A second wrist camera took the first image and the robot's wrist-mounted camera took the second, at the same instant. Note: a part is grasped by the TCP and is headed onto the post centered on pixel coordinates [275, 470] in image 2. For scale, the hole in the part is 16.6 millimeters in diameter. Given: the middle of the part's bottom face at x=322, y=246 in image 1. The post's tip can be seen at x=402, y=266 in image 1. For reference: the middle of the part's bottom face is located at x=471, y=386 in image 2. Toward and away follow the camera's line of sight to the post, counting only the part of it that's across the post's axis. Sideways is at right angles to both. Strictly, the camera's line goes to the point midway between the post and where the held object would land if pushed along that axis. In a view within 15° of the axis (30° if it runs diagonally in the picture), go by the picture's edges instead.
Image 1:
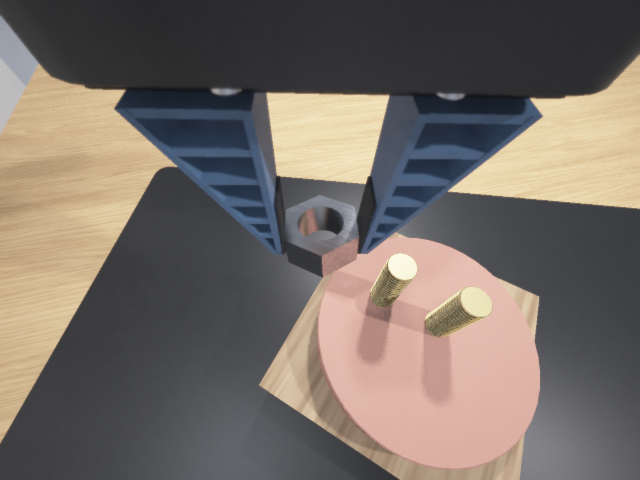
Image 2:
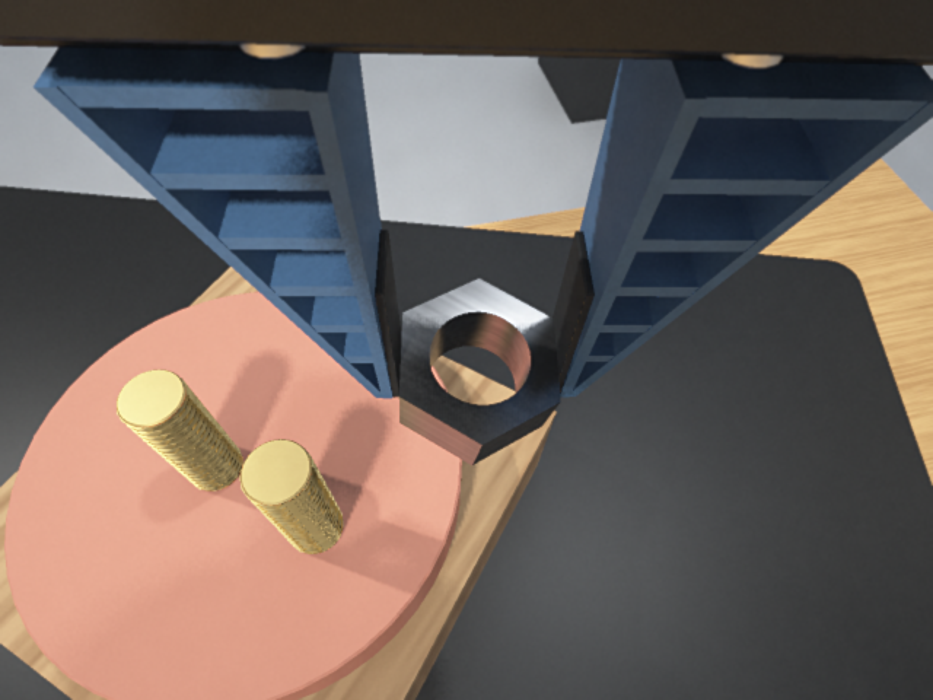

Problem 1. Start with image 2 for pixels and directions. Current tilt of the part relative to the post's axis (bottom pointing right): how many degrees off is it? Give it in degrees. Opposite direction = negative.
-1

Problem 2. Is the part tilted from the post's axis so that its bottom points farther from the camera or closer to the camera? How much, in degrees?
9 degrees farther
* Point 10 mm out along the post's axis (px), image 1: x=409, y=257
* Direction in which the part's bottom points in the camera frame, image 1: [0.04, 0.63, 0.77]
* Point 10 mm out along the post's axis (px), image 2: x=262, y=452
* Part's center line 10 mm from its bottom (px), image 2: x=477, y=365
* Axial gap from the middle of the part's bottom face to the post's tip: 29 mm
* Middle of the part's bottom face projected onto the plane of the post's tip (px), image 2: x=467, y=448
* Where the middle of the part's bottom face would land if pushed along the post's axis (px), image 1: x=319, y=275

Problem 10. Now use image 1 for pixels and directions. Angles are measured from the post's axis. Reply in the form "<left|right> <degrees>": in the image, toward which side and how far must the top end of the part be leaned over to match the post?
right 7

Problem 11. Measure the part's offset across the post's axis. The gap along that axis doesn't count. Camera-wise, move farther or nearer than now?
Farther

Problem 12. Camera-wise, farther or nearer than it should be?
Nearer
